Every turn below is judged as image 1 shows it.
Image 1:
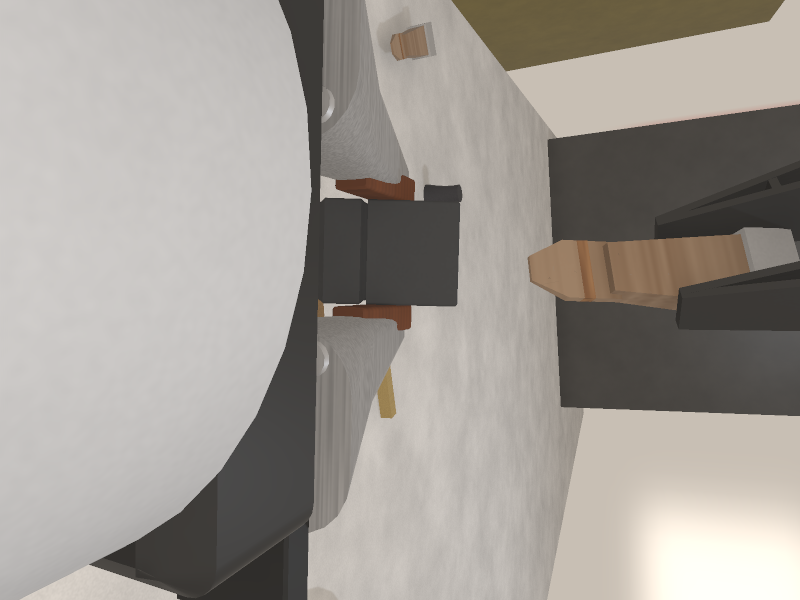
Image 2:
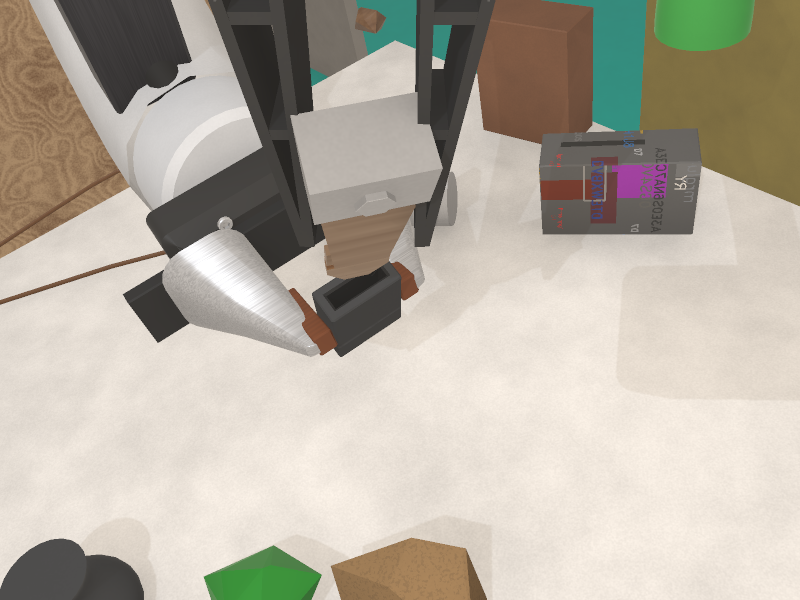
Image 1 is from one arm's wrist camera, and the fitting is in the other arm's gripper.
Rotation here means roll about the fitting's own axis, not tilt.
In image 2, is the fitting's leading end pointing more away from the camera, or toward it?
Away
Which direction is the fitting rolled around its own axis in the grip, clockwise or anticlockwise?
Clockwise
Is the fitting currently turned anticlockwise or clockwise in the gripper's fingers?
Clockwise
